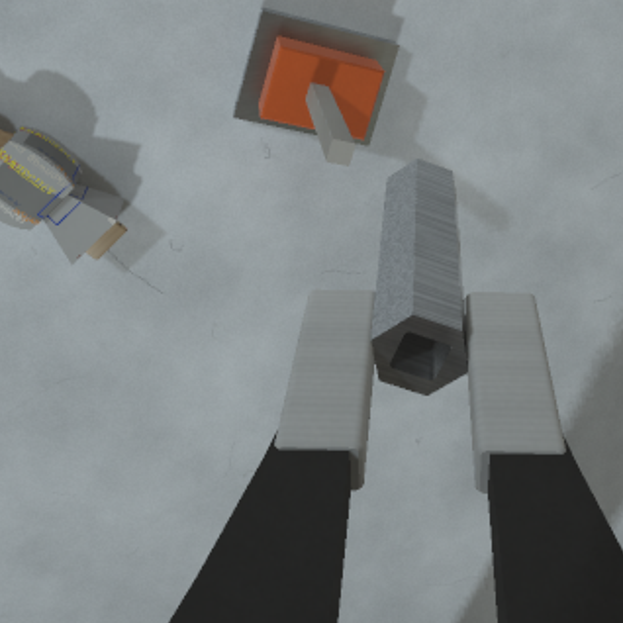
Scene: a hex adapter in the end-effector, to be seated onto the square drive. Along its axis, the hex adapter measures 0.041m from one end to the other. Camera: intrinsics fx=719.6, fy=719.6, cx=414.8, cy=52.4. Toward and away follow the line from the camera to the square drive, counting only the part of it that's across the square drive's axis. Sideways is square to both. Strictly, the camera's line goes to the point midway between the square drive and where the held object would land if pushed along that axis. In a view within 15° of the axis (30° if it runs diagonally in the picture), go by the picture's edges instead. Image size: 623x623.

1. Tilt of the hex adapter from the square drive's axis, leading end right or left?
right
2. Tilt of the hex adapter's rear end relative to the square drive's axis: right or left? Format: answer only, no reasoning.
left
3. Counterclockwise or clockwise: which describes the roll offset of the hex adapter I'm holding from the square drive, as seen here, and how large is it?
Clockwise, 4°.
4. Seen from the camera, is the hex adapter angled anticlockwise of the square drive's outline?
No
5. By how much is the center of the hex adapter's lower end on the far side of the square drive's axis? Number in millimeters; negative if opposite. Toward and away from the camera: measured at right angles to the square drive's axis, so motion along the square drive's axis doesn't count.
-6.3
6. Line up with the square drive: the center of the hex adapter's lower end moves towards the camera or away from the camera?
away
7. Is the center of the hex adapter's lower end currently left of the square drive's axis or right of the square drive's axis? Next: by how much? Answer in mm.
right, 12.1 mm
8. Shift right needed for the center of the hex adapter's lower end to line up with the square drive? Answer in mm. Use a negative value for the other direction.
-12.1
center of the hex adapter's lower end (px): [422, 190]
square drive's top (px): [340, 152]
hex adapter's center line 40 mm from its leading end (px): [420, 348]
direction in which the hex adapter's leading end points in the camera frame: [0.02, -0.37, 0.93]
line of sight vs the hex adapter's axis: 32°
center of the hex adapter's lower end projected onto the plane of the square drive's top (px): [373, 110]
